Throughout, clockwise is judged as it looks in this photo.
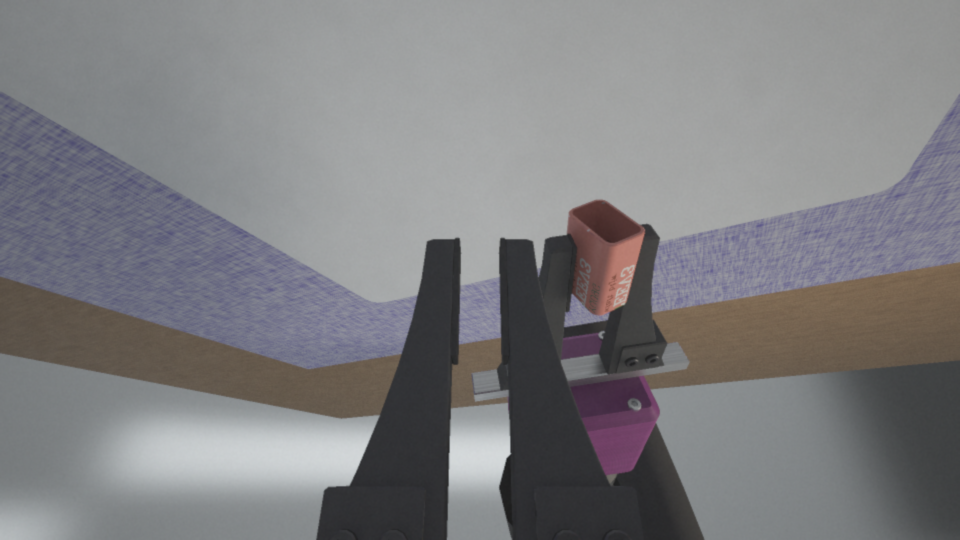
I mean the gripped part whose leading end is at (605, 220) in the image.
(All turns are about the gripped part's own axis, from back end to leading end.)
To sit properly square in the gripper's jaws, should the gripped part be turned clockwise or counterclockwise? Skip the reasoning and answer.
clockwise

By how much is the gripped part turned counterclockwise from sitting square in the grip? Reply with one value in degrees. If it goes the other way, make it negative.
20
